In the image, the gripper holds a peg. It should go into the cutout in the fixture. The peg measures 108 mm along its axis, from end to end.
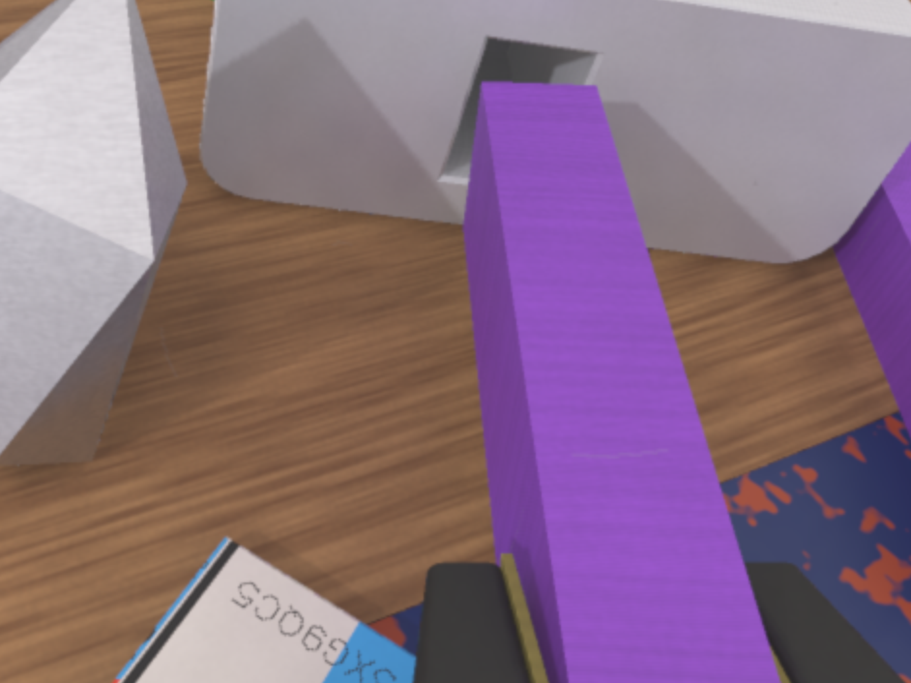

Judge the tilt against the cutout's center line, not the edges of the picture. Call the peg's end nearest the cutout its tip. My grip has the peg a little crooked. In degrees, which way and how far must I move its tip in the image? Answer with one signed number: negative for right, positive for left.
2°

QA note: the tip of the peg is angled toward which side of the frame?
Right

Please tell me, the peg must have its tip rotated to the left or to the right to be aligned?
To the left.

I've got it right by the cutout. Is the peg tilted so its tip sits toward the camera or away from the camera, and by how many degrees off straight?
Tip away from the camera, 5°

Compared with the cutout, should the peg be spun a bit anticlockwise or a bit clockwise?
clockwise
